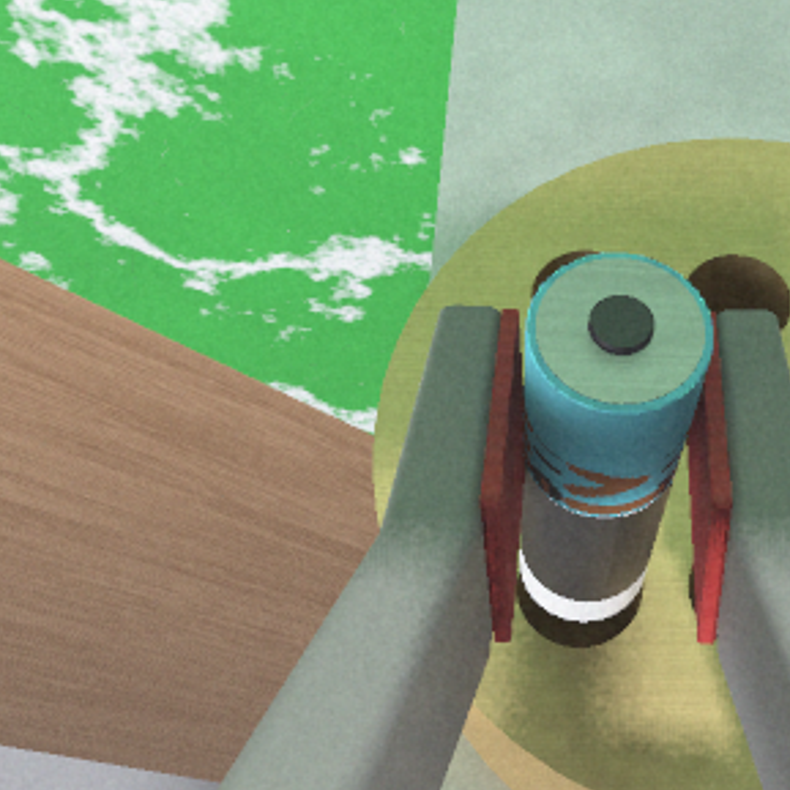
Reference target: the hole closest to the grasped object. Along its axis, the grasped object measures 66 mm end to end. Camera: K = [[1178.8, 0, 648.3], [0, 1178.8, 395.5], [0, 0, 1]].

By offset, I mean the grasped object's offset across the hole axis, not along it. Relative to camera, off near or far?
Far

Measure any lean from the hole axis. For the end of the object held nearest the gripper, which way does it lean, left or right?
right

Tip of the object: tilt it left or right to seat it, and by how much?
Right by 2.7°
